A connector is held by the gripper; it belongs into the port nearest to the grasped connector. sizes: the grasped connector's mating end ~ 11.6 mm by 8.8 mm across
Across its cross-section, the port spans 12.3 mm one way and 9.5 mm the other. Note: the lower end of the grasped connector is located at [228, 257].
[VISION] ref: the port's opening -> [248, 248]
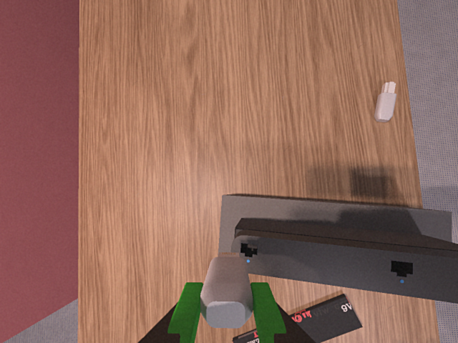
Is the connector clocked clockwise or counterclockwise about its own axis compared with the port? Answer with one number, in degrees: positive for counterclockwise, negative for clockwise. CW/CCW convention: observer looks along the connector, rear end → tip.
4
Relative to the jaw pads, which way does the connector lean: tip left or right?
right
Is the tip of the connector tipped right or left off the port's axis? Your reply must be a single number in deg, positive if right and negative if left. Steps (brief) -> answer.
Tip at [228, 257]
30 mm back along its center line: [227, 283]
If it were straight, that would be at [217, 282]
The difference has a component of 9.5 px right
At about 2.38 px/mm, that's 9.5 / 2.38 = 4.0 mm
Its rear end leans asin(4.0 / 30) = 8° that way, so its tip points left
=> -8
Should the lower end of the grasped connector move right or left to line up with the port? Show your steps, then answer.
Tip at [228, 257], port at [248, 248]
Gap along the axis ≈ 29.1 mm
Pushed straight in, it lands at [235, 244]
Its miss has a component of 14.6 px left
Scale that way ≈ 1.38 px/mm
Offset = 14.6 / 1.38 = 10.6 mm
=> right
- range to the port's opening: 14.5 cm
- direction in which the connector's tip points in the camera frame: [0.03, 0.06, 1.00]
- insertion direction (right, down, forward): [0.17, 0.06, 0.98]
